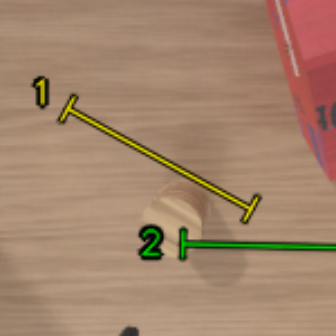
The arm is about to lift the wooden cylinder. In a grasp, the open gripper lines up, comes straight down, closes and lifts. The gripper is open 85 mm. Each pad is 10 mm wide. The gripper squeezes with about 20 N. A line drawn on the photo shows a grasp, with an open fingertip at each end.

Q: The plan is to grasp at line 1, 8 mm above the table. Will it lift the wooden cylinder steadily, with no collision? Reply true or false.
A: false
